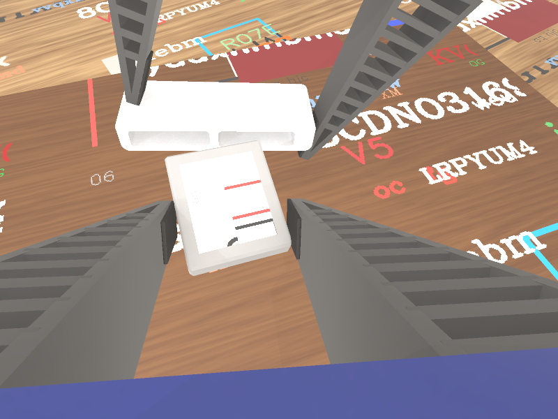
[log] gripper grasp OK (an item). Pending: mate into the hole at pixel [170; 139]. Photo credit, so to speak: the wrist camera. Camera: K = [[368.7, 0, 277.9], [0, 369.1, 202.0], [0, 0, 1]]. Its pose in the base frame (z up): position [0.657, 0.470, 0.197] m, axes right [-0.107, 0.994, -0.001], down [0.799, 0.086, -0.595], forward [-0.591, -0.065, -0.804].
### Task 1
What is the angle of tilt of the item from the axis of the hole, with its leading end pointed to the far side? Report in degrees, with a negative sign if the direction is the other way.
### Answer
-13

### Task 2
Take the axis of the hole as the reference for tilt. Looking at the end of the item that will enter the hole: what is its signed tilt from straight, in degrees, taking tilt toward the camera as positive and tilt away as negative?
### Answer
13°

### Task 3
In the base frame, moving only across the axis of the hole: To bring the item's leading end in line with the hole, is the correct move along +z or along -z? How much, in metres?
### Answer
0.0215 m -z

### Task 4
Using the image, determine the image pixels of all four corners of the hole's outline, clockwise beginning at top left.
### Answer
(126, 130), (209, 131), (210, 147), (132, 147)

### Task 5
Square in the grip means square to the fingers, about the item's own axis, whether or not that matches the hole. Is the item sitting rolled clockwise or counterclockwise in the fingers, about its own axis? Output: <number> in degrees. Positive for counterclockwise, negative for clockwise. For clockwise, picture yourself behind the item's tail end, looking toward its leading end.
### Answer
-2

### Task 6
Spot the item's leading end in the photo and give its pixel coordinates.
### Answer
(213, 153)

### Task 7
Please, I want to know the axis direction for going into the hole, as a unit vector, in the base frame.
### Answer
[-0.98, -0.20, -0.01]

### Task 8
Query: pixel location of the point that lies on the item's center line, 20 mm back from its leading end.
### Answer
(225, 198)

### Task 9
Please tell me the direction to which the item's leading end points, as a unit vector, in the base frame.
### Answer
[-0.89, -0.38, 0.25]

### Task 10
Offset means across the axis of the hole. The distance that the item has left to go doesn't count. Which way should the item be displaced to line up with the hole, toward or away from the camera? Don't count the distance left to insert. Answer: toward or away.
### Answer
away

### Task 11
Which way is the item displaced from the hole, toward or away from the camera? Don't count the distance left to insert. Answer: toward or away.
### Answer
toward

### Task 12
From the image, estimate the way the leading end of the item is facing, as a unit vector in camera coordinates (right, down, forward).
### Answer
[-0.29, -0.89, 0.34]

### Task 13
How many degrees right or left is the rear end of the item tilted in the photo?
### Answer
15° right.

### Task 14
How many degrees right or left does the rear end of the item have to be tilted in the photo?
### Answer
15° left.

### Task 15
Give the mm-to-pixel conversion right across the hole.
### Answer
2.1

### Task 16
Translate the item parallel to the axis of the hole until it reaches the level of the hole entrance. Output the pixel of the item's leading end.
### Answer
(214, 100)

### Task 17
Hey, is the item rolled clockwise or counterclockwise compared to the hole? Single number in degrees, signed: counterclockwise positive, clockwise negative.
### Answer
0

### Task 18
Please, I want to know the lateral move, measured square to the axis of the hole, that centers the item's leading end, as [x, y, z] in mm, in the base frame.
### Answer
[5.1, -24.3, -21.5]
